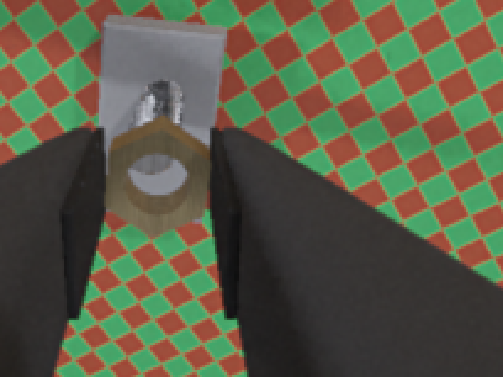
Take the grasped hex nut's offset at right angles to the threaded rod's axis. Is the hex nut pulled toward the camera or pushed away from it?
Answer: pulled

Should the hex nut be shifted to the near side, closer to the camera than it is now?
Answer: No

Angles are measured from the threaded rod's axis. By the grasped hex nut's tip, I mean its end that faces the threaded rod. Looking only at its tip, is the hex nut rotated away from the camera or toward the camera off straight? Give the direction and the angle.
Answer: Away from the camera, 6°

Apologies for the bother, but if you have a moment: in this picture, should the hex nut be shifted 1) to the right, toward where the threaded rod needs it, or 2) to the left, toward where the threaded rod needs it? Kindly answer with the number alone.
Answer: 2

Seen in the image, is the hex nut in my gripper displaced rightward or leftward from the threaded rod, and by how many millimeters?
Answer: Rightward, 3 mm

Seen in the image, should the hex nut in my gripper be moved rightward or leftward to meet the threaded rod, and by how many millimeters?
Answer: Leftward, 3 mm
